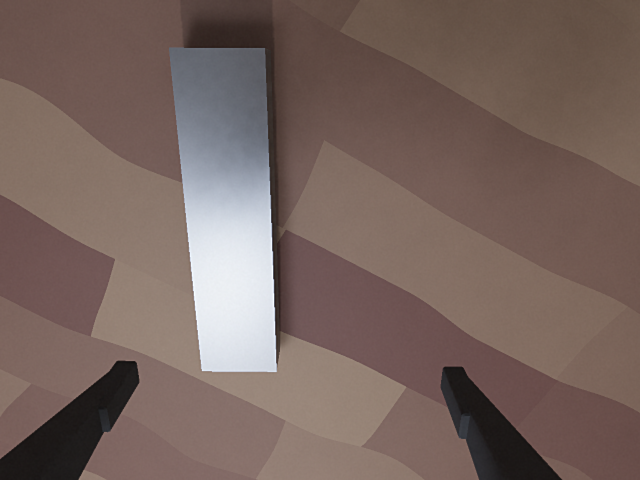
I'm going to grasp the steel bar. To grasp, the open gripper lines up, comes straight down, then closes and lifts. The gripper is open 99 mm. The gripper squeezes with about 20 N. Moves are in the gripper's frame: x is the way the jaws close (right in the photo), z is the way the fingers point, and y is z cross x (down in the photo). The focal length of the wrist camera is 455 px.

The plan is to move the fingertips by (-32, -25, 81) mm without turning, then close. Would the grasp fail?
No

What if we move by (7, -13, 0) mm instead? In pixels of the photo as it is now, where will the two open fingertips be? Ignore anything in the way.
(156, 337) and (468, 342)

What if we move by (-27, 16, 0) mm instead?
(64, 409) and (355, 415)

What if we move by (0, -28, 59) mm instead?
(183, 232) and (415, 235)
